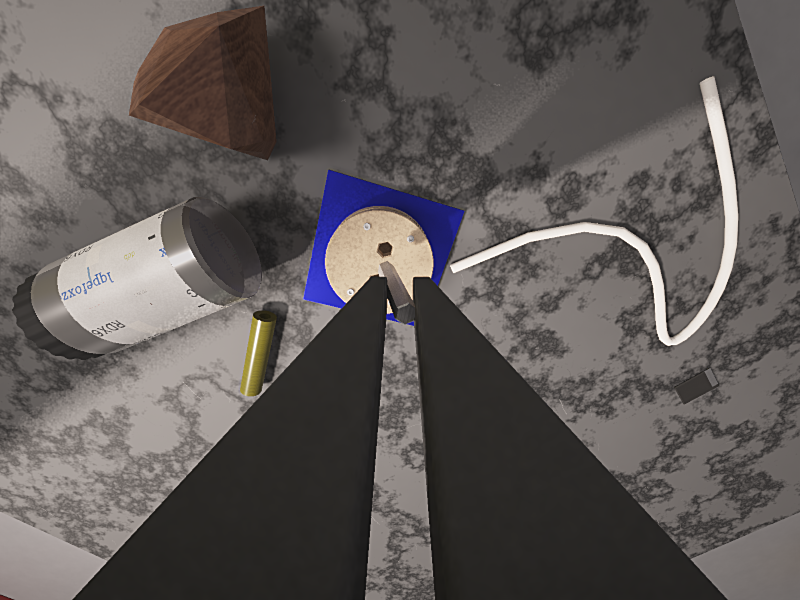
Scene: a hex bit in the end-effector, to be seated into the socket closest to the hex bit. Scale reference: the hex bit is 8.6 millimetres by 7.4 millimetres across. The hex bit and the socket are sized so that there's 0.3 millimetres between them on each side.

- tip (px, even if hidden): (385, 268)
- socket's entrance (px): (385, 249)
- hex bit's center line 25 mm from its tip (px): (392, 283)
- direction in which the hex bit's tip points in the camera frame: [-0.16, -0.36, 0.92]
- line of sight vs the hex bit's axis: 17°
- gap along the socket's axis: 21.2 mm
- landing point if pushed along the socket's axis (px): (385, 256)
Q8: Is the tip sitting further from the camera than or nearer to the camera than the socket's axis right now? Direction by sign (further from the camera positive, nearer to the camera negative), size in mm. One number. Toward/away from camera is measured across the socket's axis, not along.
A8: 4.2
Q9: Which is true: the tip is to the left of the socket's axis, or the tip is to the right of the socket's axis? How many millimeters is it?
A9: right, 0.2 mm
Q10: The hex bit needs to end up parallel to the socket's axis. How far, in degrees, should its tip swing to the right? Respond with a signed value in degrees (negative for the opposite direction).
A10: 7
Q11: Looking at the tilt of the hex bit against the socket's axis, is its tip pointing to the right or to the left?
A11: left
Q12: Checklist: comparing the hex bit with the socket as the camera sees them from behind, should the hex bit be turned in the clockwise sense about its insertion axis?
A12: Yes
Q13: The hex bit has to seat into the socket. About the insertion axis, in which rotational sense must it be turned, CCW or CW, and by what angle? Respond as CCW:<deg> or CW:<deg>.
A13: CW:6
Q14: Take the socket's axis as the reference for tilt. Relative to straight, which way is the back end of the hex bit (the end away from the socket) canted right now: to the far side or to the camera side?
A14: Camera side
